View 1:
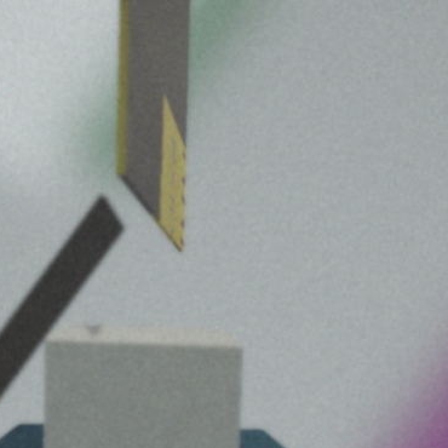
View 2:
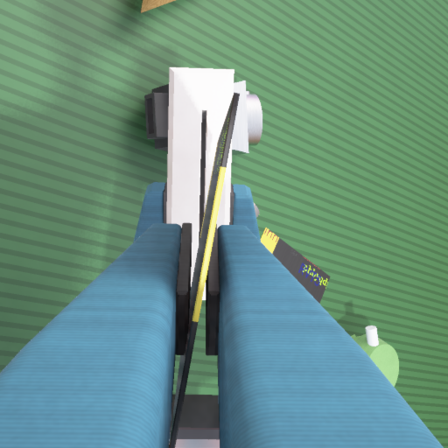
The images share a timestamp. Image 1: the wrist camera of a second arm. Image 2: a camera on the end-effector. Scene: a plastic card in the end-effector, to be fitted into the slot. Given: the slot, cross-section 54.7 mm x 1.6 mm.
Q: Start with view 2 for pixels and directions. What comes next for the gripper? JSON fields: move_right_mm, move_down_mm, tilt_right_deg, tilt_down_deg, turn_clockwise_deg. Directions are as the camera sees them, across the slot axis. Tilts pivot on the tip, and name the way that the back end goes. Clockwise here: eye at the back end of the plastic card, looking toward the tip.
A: {"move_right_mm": 0.0, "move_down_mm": -10.0, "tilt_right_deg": 0, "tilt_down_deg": 2, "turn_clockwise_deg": -9}

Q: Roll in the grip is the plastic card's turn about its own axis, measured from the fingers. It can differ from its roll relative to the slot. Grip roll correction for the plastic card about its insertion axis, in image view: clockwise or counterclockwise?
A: counterclockwise

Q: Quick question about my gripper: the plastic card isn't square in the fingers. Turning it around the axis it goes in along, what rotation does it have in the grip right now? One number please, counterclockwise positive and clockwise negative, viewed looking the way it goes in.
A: -9°
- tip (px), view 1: [158, 224]
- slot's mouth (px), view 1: [153, 327]
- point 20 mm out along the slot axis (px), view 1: [156, 185]
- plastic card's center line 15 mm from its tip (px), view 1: [161, 105]
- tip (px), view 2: [202, 232]
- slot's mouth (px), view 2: [202, 196]
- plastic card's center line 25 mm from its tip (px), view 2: [202, 239]
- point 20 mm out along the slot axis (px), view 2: [202, 200]
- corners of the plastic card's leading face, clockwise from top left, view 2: [216, 146], [219, 147], [188, 315], [185, 315]
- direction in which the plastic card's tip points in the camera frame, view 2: [-0.04, -0.06, 1.00]
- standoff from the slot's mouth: 13.4 mm
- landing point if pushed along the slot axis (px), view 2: [202, 227]
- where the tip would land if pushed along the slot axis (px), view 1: [155, 327]
